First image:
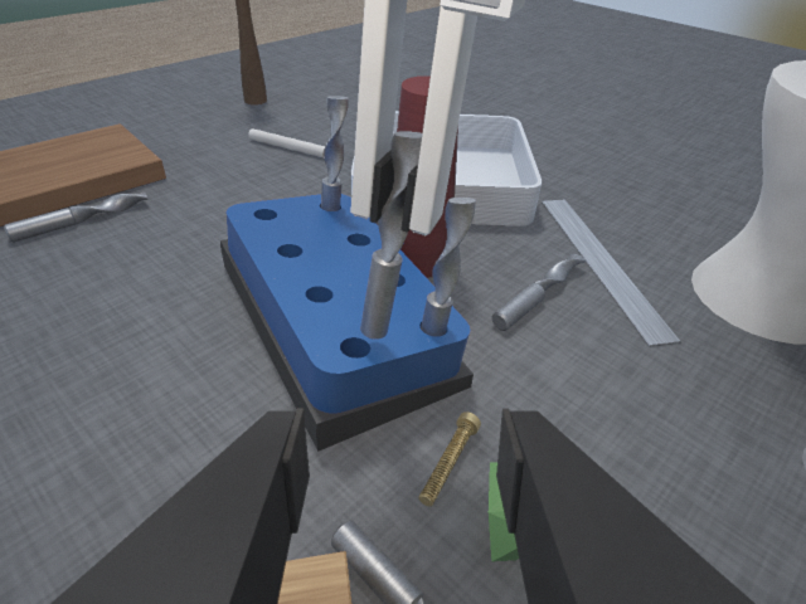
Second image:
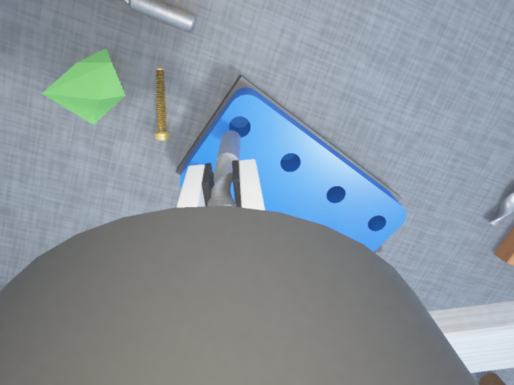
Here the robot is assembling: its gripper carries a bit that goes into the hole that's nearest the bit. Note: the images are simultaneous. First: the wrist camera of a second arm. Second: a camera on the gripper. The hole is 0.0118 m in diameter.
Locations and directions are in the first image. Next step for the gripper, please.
Move the bit 6 mm left and 2 mm towards the camera. Then guide it straight in.
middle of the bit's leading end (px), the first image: (373, 332)
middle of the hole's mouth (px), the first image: (355, 347)
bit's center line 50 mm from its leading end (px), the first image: (395, 215)
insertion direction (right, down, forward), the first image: [-0.14, 0.79, 0.59]
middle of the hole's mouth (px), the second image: (239, 127)
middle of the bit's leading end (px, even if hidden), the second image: (231, 139)
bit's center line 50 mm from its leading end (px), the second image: (225, 179)
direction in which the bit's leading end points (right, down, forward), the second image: [-0.02, -0.46, 0.89]
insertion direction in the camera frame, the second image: [-0.05, -0.45, 0.89]
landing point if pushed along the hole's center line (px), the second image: (231, 135)
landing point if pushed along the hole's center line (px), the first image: (371, 345)
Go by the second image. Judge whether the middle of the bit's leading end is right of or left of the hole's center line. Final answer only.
left
